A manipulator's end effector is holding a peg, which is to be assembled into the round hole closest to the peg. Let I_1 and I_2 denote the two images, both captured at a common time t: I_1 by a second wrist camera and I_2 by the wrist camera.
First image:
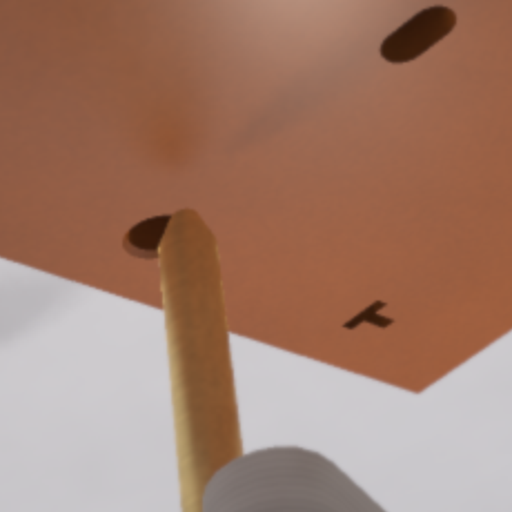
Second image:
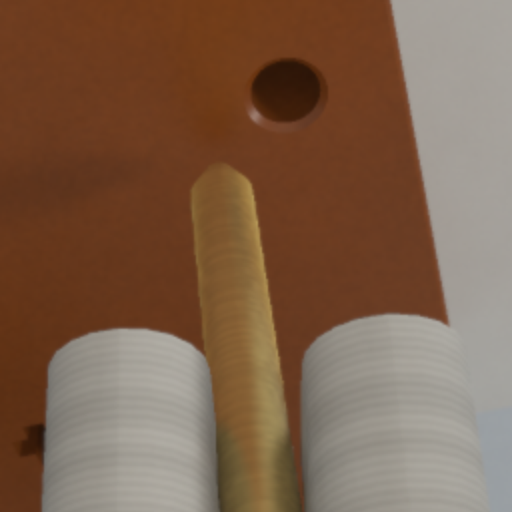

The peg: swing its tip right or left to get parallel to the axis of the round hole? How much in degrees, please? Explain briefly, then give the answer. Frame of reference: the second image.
Tip at [219, 174]
30 mm back along its center line: [250, 429]
If it were straight, that would be at [224, 428]
The difference has a component of 25.7 px right
At about 15.12 px/mm, that's 25.7 / 15.12 = 1.7 mm
Its tail end leans asin(1.7 / 30) = 3° that way, so its tip points left
=> right, 3°

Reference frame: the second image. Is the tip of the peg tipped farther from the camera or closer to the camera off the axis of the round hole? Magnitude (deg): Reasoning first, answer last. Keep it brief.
Tip at [219, 174]
30 mm back along its center line: [250, 429]
If it were straight, that would be at [224, 428]
The difference has a component of 3.1 px farther from the camera
At about 10.75 px/mm, that's 3.1 / 10.75 = 0.3 mm
Its tail end leans asin(0.3 / 30) = 1° that way, so its tip points closer to the camera
=> closer, 1°

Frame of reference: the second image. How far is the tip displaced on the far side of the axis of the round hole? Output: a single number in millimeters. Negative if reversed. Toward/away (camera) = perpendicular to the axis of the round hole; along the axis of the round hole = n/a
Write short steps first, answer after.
The second image: tip at [219, 174], round hole at [285, 95]
The first image: tip at [184, 216], round hole at [159, 237]
Let g be the gap along the axis, d the offset away from the second image's camera, and s the offset to the right in the second image
s ≈ -5.8 mm
In the second image it looks 5.7 mm out along the axis: 0.5 g + 0.86 d + 0.05 s = 5.7
In the first image it looks -1.3 mm out along the axis: 0.82 g - 0.48 d + 0.29 s = -1.3
Solving: g = 3.4 mm, d = 5.0 mm
=> 5.0
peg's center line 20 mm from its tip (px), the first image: [207, 430]
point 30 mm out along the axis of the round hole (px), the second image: [308, 333]
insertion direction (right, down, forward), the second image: [0.00, -0.70, 0.71]
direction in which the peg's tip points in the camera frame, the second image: [-0.05, -0.70, 0.71]
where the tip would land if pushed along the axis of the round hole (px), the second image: [218, 152]
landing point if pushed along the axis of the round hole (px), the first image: [179, 186]

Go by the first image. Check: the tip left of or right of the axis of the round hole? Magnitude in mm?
right, 2.5 mm

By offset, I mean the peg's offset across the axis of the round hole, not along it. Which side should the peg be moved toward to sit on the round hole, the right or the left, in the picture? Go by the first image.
left
